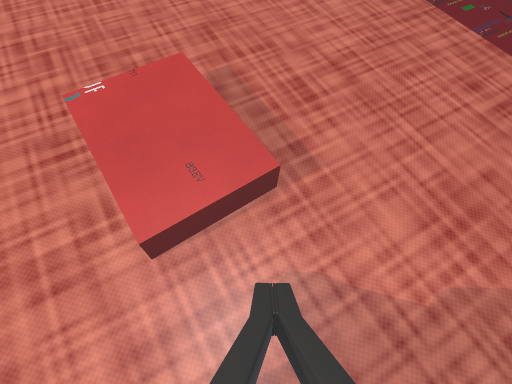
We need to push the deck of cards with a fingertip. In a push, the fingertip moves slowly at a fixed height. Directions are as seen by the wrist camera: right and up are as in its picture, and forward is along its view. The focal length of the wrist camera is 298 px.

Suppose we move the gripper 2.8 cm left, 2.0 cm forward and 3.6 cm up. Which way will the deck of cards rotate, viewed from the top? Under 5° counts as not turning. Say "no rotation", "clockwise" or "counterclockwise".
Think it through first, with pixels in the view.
The push goes from (271, 293) to (205, 195).
In the view, it goes mostly up.
The center of mass is at (169, 141).
The push's line passes through the center of mass.
Pushing up, through the center of mass, slides it with almost no turn.
Answer: no rotation

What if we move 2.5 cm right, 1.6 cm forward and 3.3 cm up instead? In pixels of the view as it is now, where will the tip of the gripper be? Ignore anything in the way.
(328, 202)
